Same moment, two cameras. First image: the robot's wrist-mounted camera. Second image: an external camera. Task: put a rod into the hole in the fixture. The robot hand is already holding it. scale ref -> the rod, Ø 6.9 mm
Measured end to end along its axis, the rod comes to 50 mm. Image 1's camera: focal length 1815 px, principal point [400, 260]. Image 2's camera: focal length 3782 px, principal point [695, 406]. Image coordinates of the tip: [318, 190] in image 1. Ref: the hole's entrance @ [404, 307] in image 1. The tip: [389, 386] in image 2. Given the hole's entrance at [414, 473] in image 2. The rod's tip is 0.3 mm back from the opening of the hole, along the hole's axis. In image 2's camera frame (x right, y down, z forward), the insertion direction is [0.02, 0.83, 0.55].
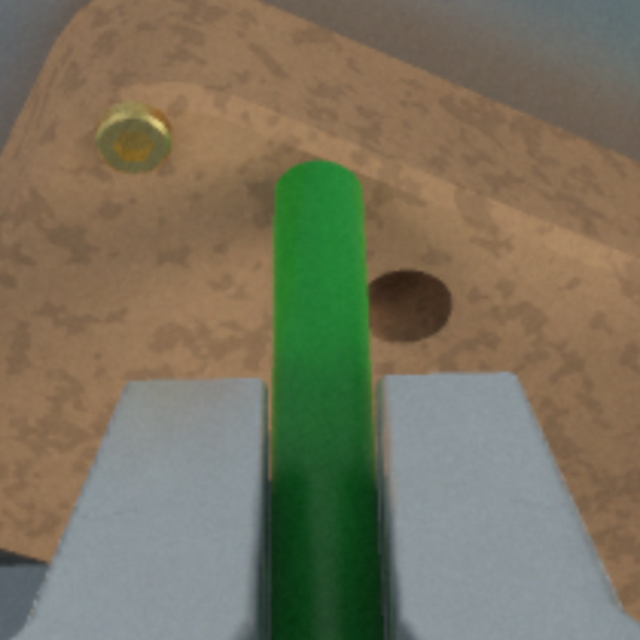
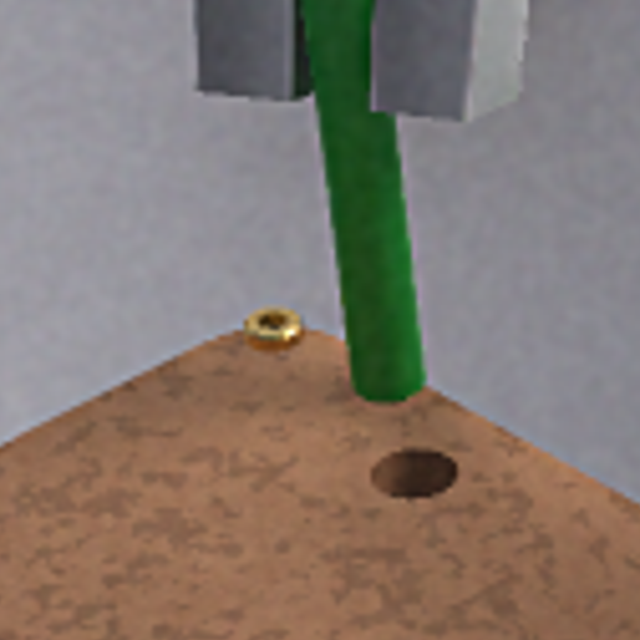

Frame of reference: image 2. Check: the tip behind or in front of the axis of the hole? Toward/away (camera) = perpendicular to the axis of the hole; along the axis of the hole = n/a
Behind
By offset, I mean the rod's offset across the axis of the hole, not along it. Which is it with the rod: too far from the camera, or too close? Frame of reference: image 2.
Too far from the camera, 14.2 mm.
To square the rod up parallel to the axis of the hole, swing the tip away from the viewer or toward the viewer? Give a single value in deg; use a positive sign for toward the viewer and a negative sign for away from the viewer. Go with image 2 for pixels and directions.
2
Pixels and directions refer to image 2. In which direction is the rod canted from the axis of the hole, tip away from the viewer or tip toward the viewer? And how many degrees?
Away, 2°
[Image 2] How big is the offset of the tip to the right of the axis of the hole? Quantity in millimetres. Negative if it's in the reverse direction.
-1.7
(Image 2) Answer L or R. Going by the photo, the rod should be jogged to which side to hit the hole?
R
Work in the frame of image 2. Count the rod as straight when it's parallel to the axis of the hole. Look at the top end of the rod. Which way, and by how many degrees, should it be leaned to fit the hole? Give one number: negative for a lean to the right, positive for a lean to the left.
-2°
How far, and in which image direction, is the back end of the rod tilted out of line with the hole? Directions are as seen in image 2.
2° to the left
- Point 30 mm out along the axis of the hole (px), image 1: [436, 582]
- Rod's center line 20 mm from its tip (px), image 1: [321, 370]
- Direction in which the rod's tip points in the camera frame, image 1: [-0.05, -0.66, 0.75]
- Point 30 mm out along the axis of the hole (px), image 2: [394, 183]
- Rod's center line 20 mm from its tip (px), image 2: [367, 204]
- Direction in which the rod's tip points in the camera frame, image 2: [0.05, 0.81, 0.58]
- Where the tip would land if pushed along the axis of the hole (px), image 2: [389, 389]
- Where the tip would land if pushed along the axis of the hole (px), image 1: [318, 188]
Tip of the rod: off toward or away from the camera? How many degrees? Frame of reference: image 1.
Toward, 3°
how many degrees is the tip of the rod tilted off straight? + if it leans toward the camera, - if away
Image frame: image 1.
+3°
